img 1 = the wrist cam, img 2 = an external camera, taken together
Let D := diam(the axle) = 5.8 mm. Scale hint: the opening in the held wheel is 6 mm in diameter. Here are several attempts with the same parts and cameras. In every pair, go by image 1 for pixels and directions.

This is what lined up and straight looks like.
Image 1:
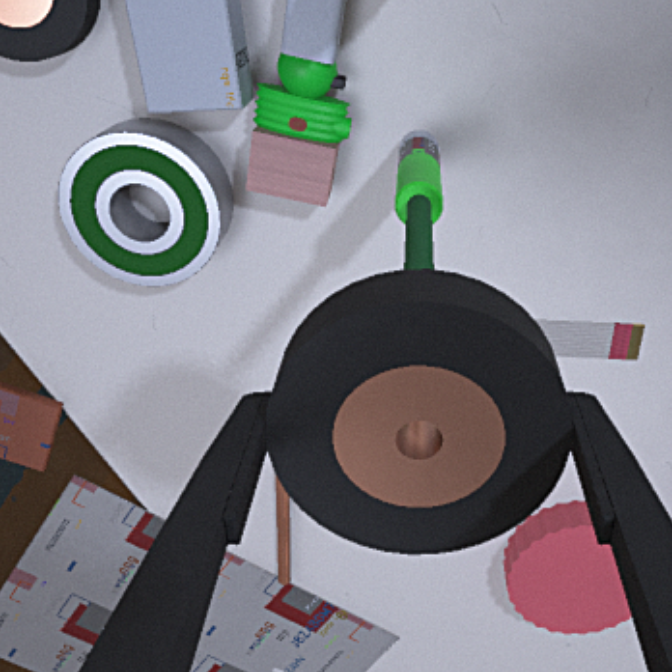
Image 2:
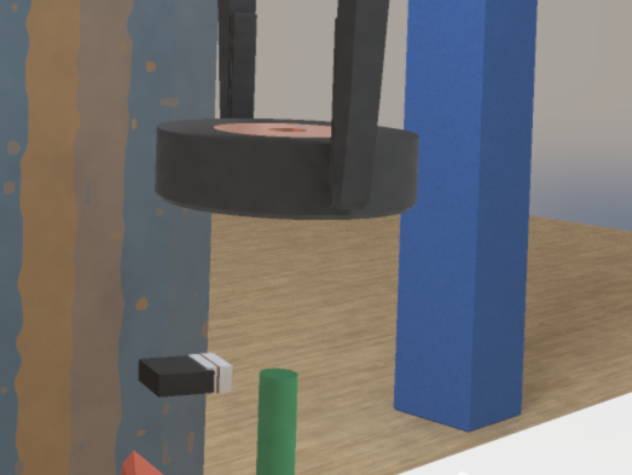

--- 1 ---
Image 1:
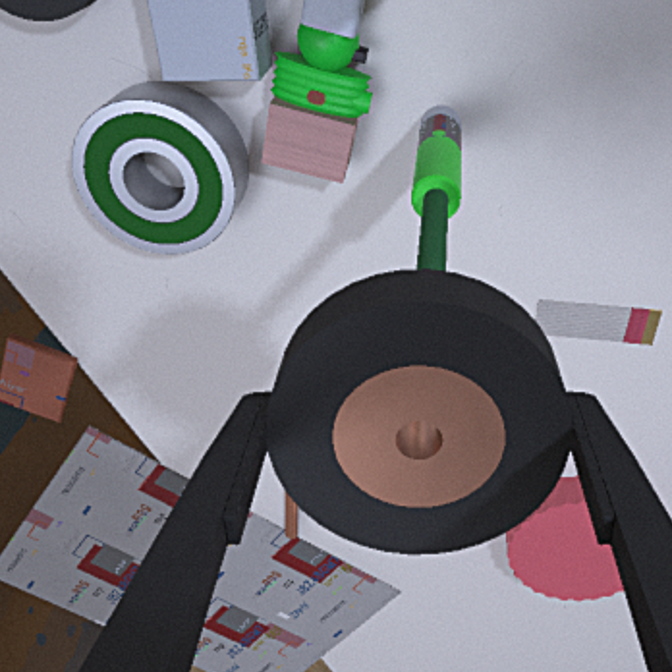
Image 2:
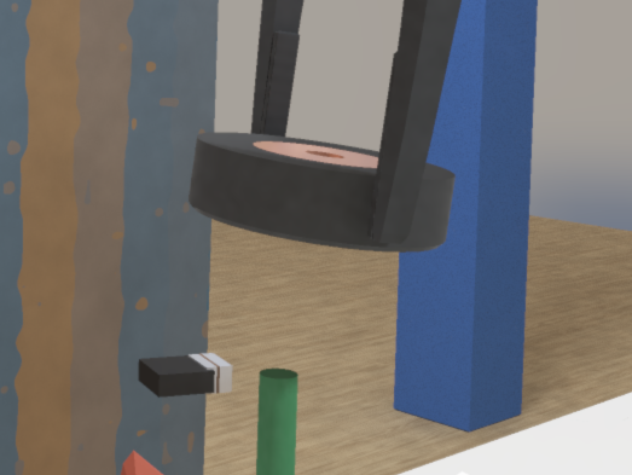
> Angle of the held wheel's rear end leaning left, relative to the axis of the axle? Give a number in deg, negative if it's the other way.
-2

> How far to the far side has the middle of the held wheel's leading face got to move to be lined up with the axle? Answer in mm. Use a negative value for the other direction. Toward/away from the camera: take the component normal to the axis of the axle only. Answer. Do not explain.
+5.2

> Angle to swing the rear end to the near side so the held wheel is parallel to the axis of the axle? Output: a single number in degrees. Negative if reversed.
-6

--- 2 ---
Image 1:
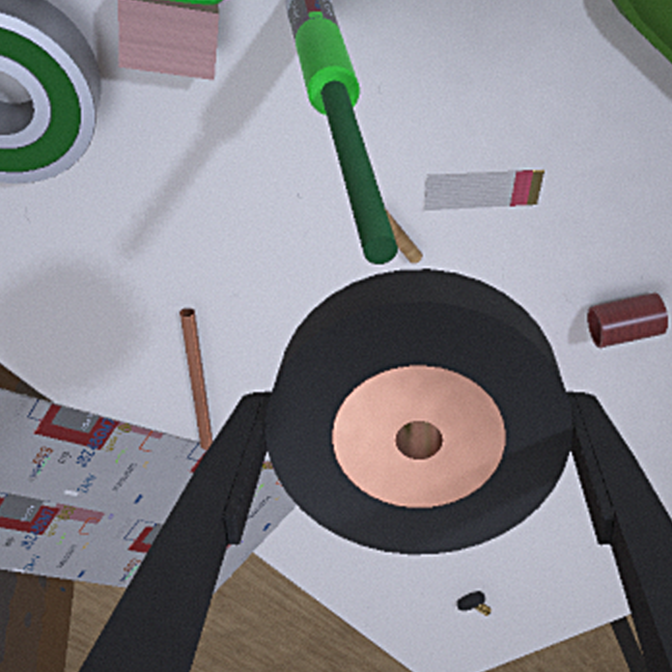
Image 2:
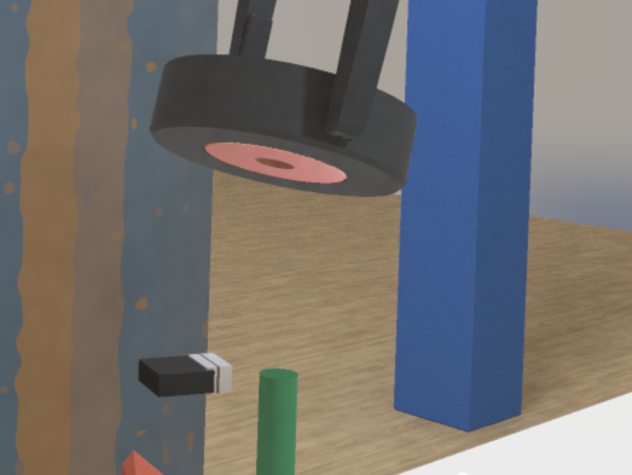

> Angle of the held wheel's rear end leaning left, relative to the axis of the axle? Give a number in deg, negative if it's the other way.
+8

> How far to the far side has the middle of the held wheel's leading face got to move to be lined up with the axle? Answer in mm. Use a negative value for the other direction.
-1.5

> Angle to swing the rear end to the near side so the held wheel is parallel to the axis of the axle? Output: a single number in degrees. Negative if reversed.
-18
